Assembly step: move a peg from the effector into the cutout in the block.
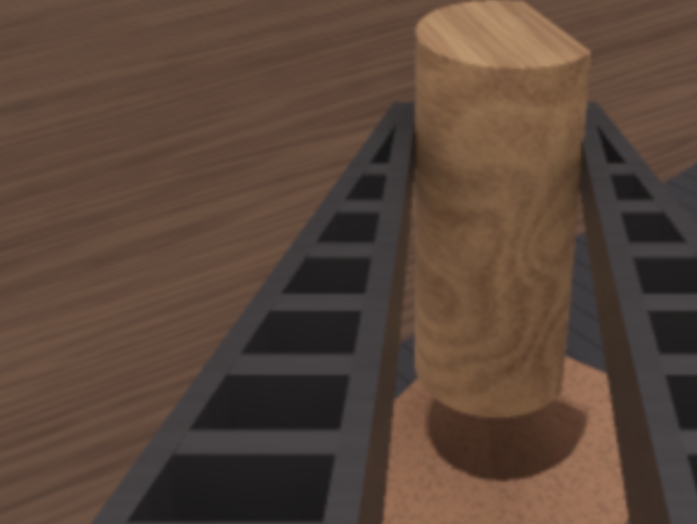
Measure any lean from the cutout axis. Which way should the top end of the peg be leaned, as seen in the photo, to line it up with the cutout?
Left
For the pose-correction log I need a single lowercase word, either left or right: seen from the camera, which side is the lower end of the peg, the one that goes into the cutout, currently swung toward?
left
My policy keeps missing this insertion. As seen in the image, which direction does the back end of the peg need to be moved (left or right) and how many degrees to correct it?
Left, 6 degrees
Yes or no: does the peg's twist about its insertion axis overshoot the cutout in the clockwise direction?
Yes
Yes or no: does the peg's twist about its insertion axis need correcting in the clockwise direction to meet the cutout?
No
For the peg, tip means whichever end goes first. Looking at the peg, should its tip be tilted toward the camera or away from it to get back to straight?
away
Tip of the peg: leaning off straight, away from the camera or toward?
Toward
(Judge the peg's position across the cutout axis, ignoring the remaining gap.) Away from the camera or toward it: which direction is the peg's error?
Away from the camera.
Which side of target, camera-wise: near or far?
Far.
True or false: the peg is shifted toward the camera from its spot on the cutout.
False
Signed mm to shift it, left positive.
-2 mm
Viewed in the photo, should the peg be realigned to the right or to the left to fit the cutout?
Right
